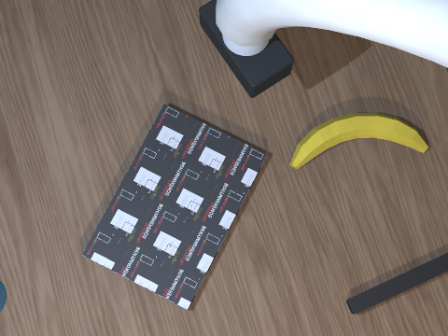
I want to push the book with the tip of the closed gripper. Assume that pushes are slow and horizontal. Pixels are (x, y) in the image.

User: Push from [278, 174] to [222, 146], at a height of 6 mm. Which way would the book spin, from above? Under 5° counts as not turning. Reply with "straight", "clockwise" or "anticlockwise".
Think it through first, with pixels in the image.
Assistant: In the image, it goes mostly left.
The center of mass is at [176, 205].
The push's line passes above the center of mass.
Pushing left, above the center of mass, turns it counterclockwise.
Answer: anticlockwise
